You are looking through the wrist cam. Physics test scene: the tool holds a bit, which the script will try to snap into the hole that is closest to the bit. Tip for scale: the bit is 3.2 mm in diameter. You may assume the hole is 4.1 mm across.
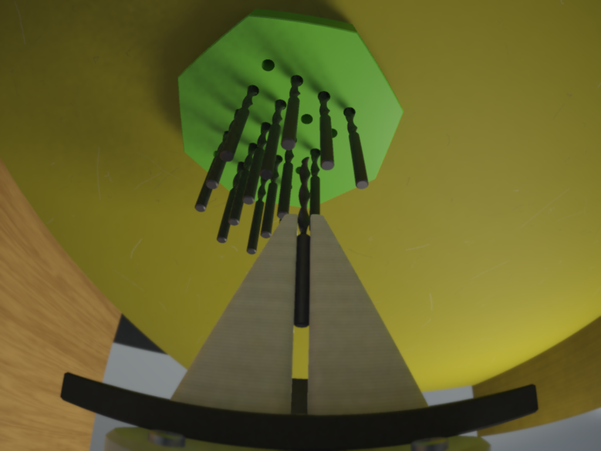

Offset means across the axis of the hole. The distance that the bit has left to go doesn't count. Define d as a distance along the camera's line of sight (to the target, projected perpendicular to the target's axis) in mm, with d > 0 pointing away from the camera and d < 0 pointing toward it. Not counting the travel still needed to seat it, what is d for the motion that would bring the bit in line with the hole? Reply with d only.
-3
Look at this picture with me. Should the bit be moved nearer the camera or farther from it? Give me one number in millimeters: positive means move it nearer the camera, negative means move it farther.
+3 mm
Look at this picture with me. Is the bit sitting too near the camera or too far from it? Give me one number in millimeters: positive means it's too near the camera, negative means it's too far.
-3 mm
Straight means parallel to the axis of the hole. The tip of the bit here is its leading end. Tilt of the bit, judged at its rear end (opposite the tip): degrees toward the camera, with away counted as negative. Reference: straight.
-4.9°
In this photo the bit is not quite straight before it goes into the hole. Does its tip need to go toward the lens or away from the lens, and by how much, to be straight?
Away from the lens, 4.9°
